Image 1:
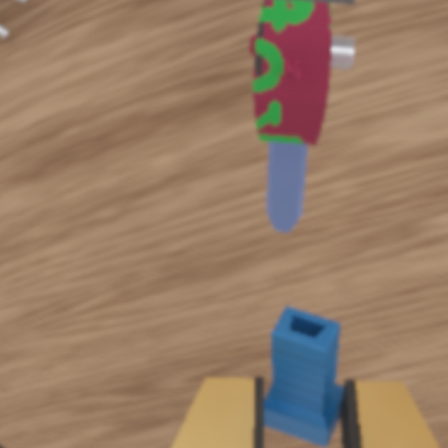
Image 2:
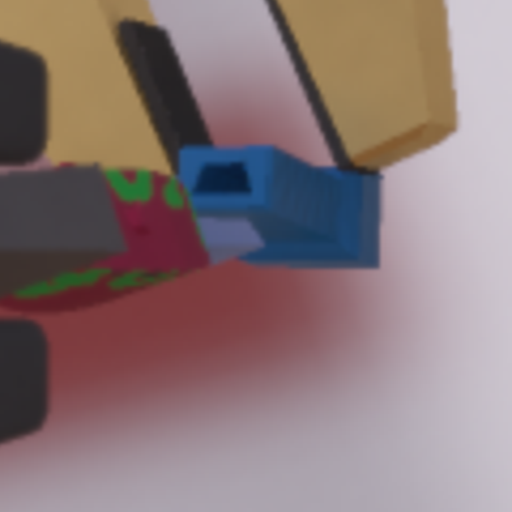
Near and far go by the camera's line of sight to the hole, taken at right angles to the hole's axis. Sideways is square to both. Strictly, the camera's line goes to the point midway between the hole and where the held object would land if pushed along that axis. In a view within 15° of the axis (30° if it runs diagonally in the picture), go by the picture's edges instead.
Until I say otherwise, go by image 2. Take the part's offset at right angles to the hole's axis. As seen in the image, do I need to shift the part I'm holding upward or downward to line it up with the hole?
upward
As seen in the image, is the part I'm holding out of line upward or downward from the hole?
downward
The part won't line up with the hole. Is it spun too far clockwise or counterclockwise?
It's spun 19° too far counterclockwise.
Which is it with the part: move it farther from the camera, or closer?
Move it farther from the camera, 8 mm.
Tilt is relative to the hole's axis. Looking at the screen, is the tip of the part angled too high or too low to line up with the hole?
Too high
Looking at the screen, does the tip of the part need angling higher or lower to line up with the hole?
Lower
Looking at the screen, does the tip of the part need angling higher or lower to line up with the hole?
Lower
